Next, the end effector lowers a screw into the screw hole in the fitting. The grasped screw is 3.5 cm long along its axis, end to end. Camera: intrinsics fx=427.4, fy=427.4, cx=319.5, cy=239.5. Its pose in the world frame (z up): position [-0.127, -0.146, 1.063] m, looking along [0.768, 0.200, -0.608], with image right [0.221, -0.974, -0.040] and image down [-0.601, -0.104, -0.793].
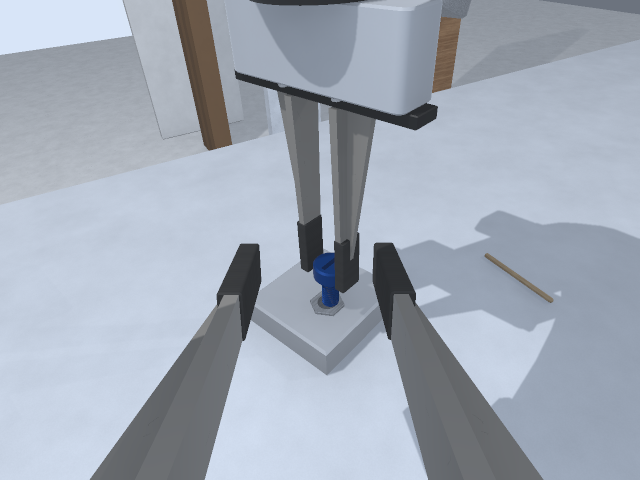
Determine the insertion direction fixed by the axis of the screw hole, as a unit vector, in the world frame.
[0.00, 0.00, -1.00]
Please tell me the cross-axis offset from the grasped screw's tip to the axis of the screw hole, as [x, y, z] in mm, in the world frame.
[-0.5, 2.1, 0.0]
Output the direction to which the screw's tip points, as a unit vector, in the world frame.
[0.02, 0.04, -1.00]
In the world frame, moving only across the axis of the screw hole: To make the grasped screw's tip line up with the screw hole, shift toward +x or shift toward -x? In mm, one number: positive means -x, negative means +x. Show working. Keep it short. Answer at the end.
Move to the right ≈ -2.2 mm, along [0.23, -0.97, 0.00]
Move further from the camera ≈ 0.0 mm, along [0.97, 0.23, 0.00]
x: -2.2 × 0.23 + 0.0 × 0.97 = -0.5 mm
Final answer: 0.5
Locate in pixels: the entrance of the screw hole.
(327, 301)
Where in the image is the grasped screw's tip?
(330, 300)
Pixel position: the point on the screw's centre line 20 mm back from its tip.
(330, 280)
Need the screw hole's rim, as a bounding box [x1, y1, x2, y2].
[317, 294, 336, 309]
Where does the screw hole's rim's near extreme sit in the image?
(327, 309)
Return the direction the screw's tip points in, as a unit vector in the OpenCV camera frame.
[0.01, 0.77, 0.63]
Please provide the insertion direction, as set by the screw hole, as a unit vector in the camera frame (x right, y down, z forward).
[0.04, 0.79, 0.61]
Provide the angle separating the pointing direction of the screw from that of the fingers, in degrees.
3
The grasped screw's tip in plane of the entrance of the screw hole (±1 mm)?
Yes
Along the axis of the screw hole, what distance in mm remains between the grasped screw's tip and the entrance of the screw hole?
0.8 mm
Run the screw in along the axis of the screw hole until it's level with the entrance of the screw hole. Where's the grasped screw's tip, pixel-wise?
(330, 301)
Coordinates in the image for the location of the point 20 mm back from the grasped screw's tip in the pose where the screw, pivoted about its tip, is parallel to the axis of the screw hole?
(329, 279)
